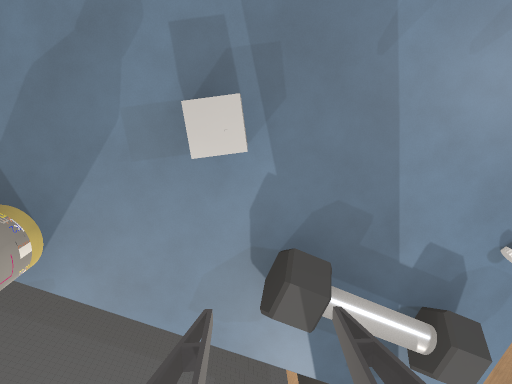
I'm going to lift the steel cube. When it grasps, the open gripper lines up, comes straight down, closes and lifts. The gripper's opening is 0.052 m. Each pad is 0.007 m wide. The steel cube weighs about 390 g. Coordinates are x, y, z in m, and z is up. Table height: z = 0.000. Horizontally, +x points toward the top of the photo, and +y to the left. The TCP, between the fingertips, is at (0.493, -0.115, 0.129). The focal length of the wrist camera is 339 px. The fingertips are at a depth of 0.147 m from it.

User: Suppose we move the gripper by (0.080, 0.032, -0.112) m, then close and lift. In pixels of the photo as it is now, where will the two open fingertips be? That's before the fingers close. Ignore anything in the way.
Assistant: (177, 116) and (253, 115)

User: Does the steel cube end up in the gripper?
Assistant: Yes.
